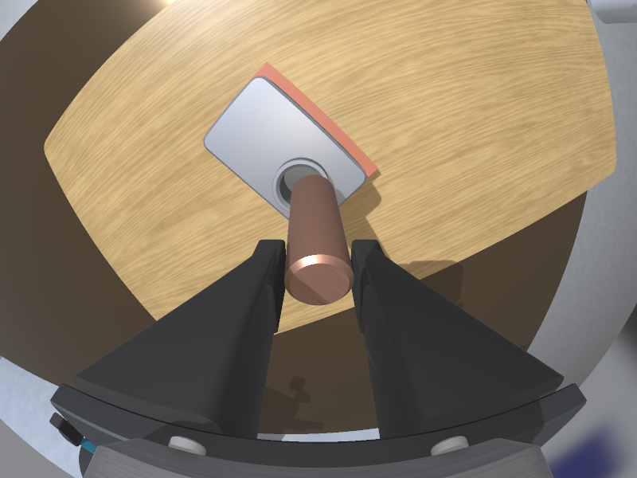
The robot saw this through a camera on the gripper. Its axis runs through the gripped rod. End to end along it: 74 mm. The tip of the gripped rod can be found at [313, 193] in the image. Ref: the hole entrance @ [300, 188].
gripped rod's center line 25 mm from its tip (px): [314, 215]
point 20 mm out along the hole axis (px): [298, 199]
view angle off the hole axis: 16.4°
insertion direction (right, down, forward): [-0.01, -0.45, 0.89]
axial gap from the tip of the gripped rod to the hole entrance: 0.5 cm
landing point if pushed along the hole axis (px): [313, 190]
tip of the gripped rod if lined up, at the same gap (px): [300, 190]
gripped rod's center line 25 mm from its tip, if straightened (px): [312, 208]
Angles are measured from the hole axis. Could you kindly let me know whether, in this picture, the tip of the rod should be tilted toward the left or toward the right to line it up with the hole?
The tip should be tilted toward the right.
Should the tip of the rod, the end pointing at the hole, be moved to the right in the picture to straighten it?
Yes
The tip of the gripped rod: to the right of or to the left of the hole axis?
right
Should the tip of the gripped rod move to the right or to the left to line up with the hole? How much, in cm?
0.7 cm left
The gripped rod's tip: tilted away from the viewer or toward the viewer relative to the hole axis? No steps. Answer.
toward
